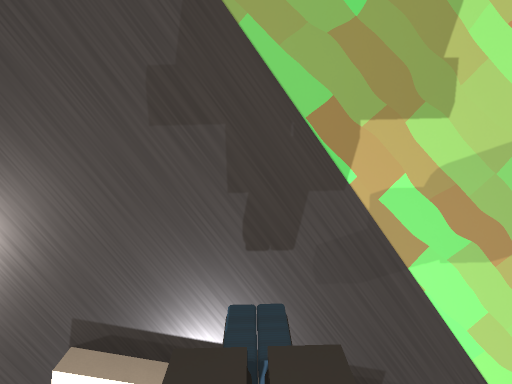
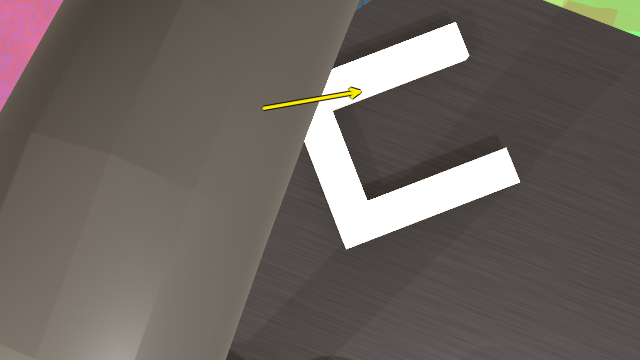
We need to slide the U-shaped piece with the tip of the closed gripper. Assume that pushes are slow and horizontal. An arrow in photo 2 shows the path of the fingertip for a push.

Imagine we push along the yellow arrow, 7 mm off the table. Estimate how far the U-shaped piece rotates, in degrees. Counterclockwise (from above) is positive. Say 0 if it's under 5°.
-25
